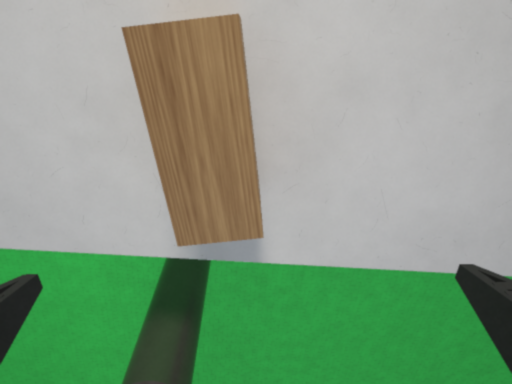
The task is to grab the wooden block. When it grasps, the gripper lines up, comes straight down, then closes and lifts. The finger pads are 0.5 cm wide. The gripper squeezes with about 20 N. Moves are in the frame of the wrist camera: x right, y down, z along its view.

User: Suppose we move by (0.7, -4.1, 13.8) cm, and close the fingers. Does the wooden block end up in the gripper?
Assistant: No.

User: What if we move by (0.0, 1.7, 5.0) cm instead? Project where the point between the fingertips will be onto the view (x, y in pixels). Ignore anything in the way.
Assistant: (253, 286)
